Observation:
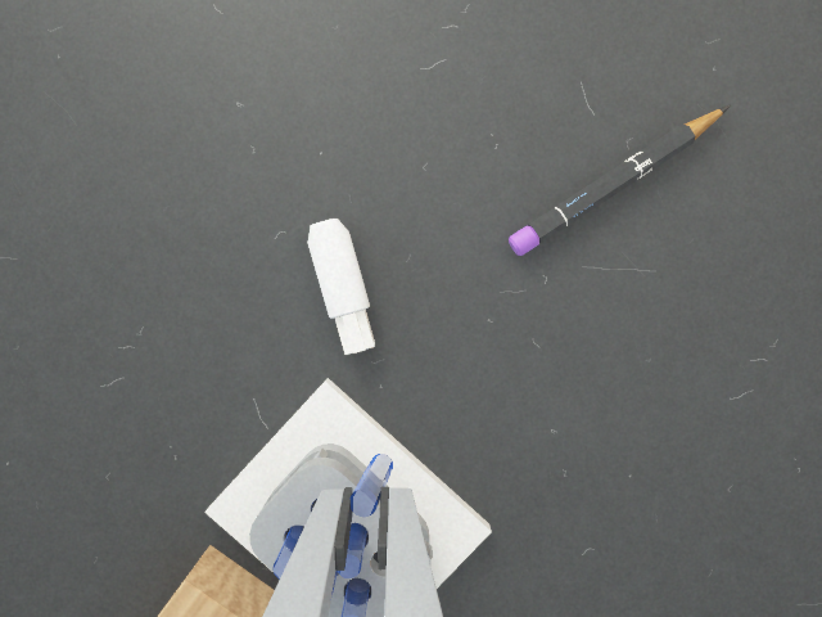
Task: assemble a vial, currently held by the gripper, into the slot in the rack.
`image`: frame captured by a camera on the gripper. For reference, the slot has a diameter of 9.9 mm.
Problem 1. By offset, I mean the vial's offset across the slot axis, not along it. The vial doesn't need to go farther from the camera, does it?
Yes, it does.

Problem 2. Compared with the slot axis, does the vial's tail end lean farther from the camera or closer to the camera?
closer

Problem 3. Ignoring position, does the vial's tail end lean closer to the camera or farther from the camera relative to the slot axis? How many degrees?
closer, 2 deg

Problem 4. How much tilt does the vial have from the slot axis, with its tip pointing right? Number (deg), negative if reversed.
6
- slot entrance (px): (384, 563)
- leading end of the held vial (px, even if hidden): (382, 464)
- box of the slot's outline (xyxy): [370, 550, 398, 576]
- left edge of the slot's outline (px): (370, 561)
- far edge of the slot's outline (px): (382, 576)
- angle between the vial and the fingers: 13 deg
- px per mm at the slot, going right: 2.8
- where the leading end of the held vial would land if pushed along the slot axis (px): (382, 462)
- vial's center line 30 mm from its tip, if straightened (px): (376, 500)
